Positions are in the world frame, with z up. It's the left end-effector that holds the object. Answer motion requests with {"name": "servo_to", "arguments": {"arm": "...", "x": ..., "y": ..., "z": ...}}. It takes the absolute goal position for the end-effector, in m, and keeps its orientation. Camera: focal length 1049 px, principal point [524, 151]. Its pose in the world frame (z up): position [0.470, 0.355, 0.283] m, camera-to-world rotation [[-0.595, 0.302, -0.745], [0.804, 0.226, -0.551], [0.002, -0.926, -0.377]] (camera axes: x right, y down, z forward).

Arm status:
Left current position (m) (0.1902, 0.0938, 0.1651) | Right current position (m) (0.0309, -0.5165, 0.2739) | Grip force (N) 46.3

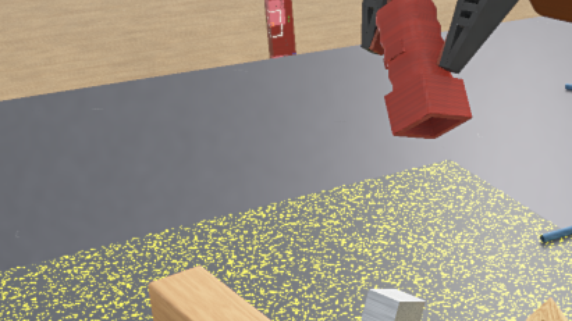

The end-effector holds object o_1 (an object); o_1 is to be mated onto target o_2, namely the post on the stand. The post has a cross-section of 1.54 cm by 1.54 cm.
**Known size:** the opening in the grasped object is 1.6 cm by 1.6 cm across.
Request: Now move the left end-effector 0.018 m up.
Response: {"name": "servo_to", "arguments": {"arm": "left", "x": 0.1902, "y": 0.0938, "z": 0.1831}}
